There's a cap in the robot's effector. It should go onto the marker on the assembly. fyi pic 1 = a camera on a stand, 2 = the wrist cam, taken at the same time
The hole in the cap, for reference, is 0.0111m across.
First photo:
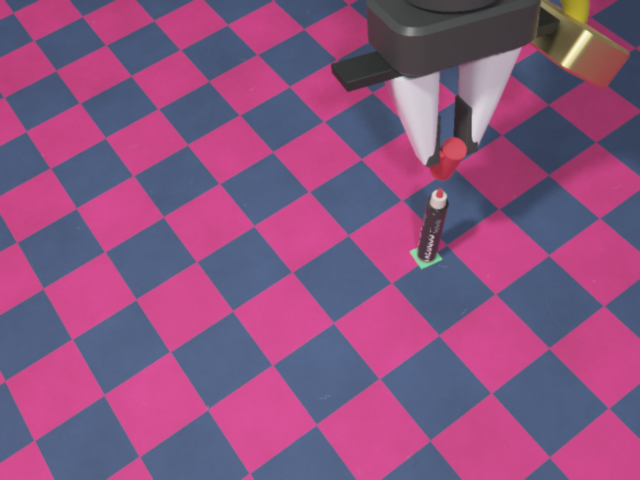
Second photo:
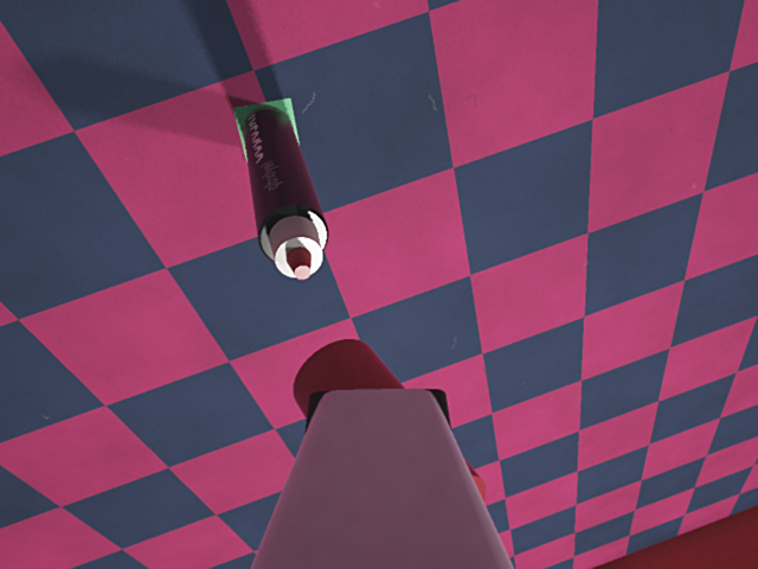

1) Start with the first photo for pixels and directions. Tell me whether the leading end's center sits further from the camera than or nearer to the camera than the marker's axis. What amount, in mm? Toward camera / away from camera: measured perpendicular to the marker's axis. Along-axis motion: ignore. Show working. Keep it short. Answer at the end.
The first photo: leading end at (441, 169), marker at (440, 190)
The second photo: leading end at (334, 375), marker at (302, 272)
Let g be the gap along the axis, d the offset away from the first photo's camera, and s the offset to the right in the first photo
s ≈ -2.3 mm
In the first photo it looks 12.5 mm out along the axis: 0.63 g + 0.78 d = 12.5
In the second photo it looks 17.0 mm out along the axis: 0.57 g - 0.55 d - 0.61 s = 17.0
Solving: g = 24.1 mm, d = -3.4 mm
So: 3.4 mm nearer
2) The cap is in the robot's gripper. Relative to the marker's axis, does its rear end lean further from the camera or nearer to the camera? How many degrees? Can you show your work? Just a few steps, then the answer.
If it were straight, the cap would be seen about 41° from end-on
It's seen about 30° from end-on
Its rear end leans 41 - 30 = 11° nearer to the camera, so its leading end points further from the camera
So: 11° nearer
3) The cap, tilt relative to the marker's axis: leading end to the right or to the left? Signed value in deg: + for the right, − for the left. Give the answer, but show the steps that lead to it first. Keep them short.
Leading end at (441, 169)
20 mm back along its center line: (450, 155)
If it were straight, that would be at (445, 148)
The difference has a component of 6.0 px to the right
At about 1.7 px/mm, that's 6.0 / 1.7 = 3.5 mm
Its rear end leans asin(3.5 / 20) = 10° that way, so its leading end points to the left
So: -10
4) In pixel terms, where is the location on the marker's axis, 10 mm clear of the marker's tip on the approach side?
(442, 180)
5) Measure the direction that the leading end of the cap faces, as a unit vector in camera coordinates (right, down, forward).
[-0.11, 0.34, 0.93]
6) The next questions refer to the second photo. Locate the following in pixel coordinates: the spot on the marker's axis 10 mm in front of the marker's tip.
(310, 304)
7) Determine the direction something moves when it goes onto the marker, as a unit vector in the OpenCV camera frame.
[-0.24, -0.57, 0.79]
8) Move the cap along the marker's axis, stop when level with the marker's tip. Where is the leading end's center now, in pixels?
(312, 288)
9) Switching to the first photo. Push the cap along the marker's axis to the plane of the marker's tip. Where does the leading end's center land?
(436, 194)
